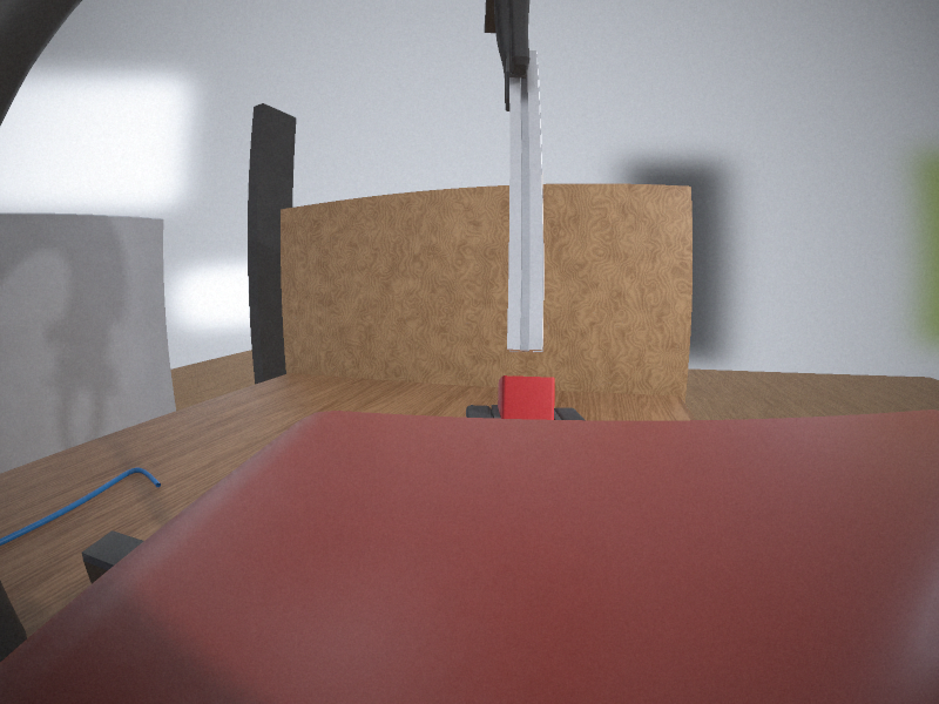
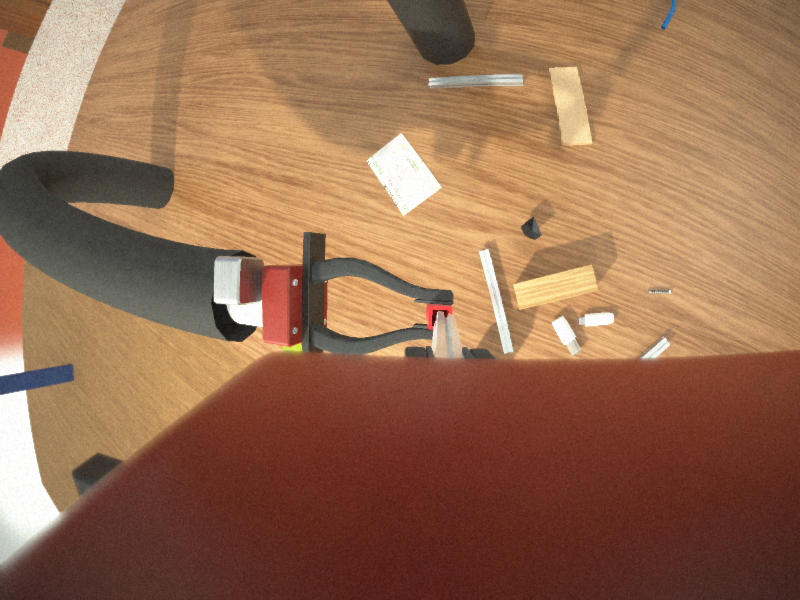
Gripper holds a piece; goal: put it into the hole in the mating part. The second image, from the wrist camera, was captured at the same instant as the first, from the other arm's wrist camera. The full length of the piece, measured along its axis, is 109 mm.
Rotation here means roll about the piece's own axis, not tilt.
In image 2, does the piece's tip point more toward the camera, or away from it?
Away
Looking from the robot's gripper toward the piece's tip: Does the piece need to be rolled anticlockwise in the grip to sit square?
Yes
